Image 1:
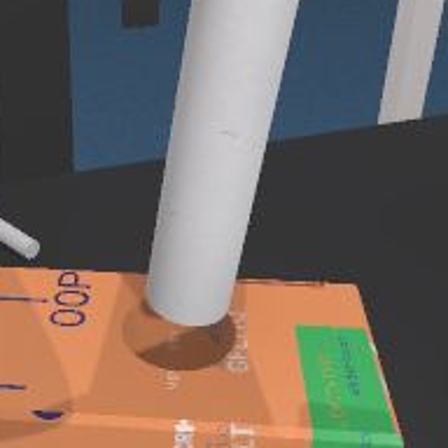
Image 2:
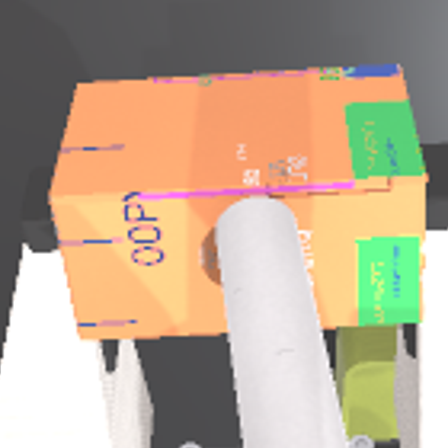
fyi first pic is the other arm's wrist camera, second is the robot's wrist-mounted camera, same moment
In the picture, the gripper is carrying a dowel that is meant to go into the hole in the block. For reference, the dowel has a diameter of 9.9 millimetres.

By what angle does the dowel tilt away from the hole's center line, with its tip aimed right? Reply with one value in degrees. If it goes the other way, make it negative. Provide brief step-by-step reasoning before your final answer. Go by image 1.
Tip at (187, 297)
30 mm back along its center line: (232, 61)
If it were straight, that would be at (198, 58)
The difference has a component of 33.9 px right
At about 10.11 px/mm, that's 33.9 / 10.11 = 3.4 mm
Its tail end leans asin(3.4 / 30) = 7° that way, so its tip points left
Answer: -7

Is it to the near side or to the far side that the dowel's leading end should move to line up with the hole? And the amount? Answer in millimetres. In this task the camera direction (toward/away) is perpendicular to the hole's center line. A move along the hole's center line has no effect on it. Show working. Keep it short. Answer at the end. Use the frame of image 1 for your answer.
Image 1: tip at (187, 297), hole at (178, 329)
Image 2: tip at (255, 228), hole at (251, 255)
Let g be the gap along the axis, d the offset away from image 1's camera, and s the offset to the right in image 1
s ≈ 0.8 mm
In image 1 it looks 3.8 mm out along the axis: 0.75 g + 0.66 d = 3.8
In image 2 it looks -3.2 mm out along the axis: 0.67 g - 0.74 d - 0.03 s = -3.2
Solving: g = 0.7 mm, d = 4.9 mm
Answer: near side, 4.9 mm

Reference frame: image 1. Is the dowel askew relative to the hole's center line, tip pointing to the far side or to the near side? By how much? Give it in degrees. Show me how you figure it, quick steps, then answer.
If it were straight, the dowel would be seen about 51° from end-on
It's seen about 51° from end-on
Its tail end leans 51 - 51 = 0°
Answer: 0°
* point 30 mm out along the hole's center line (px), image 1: (189, 84)
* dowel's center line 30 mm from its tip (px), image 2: (292, 429)
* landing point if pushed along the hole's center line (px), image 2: (255, 225)
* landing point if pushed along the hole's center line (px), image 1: (187, 301)
